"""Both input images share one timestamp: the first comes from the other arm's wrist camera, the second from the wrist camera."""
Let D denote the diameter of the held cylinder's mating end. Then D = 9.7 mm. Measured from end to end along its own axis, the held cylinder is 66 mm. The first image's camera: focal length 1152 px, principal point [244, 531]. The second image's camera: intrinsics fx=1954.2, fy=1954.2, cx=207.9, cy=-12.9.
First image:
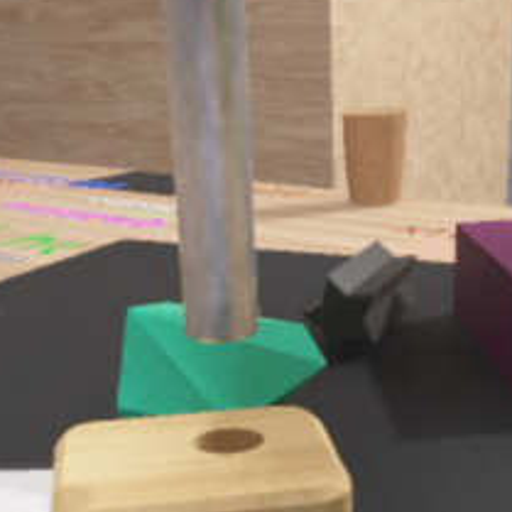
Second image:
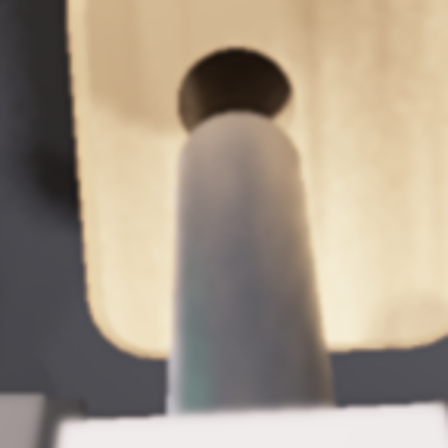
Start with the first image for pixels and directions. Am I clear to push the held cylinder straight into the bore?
Yes. It's lined up and straight, so push it straight in.
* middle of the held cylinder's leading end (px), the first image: [222, 332]
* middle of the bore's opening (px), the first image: [228, 440]
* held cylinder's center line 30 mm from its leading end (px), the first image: [208, 89]
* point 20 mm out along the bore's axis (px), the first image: [219, 296]
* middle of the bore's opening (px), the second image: [236, 103]
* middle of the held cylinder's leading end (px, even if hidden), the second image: [238, 170]
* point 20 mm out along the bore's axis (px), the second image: [239, 195]
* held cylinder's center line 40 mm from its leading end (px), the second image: [253, 432]
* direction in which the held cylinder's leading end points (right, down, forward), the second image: [-0.01, -0.28, 0.96]
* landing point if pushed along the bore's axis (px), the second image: [236, 102]
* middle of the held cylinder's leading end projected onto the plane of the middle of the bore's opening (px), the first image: [228, 440]
